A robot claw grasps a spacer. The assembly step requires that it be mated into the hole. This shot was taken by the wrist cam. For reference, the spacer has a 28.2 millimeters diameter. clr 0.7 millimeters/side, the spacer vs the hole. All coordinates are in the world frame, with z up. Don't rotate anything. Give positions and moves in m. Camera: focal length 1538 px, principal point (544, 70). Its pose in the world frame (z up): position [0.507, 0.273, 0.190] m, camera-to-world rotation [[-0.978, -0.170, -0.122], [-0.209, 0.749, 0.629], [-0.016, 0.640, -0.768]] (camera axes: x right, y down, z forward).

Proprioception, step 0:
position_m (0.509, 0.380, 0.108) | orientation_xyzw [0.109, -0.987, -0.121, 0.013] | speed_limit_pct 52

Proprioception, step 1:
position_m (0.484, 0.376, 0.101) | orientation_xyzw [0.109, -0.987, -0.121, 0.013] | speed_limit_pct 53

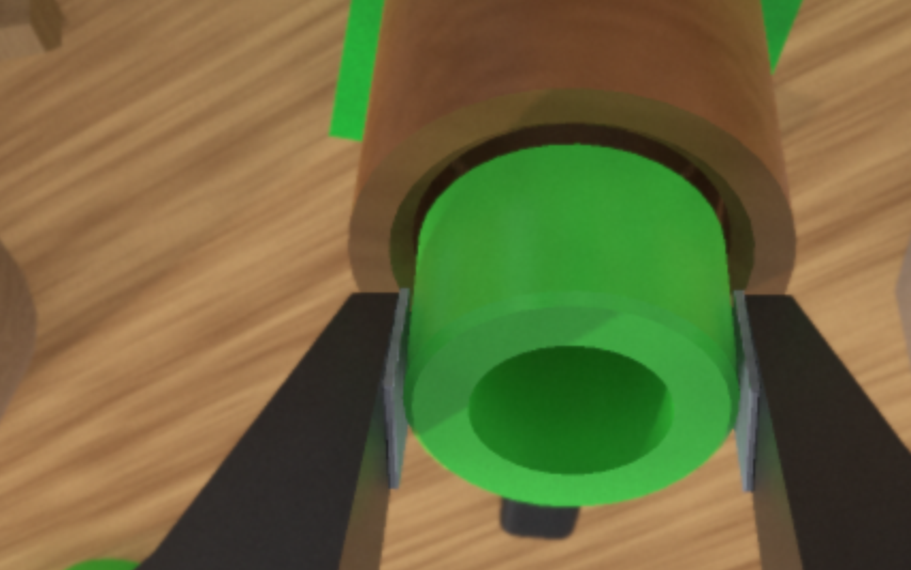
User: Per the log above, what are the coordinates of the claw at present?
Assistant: (0.484, 0.376, 0.101)
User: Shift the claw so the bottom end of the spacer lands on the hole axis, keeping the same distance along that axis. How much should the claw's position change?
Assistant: (0.000, 0.000, 0.000)
